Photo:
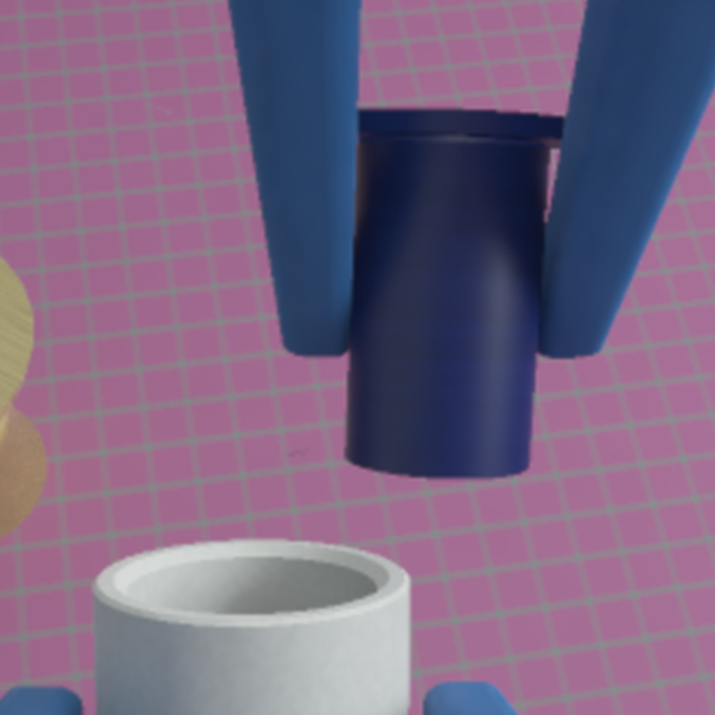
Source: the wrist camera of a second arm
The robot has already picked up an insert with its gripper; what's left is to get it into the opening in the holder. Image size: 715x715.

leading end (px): (436, 460)
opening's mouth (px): (252, 575)
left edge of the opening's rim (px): (128, 574)
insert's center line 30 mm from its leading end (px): (453, 144)
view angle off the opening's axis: 75°
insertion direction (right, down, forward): [0.00, 0.99, 0.16]
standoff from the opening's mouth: 6.1 mm
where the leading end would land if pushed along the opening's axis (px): (435, 521)
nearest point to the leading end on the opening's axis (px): (252, 502)
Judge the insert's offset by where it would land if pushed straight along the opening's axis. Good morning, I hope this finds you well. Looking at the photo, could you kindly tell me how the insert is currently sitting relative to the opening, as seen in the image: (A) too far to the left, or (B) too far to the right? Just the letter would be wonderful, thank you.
B
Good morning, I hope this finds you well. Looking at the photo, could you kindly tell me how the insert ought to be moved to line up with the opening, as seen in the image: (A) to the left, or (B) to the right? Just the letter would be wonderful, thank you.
A
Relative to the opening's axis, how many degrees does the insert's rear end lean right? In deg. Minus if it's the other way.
2
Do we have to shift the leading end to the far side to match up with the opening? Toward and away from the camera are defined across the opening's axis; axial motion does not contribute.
no
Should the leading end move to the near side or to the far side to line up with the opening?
near side
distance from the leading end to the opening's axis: 26.4 mm
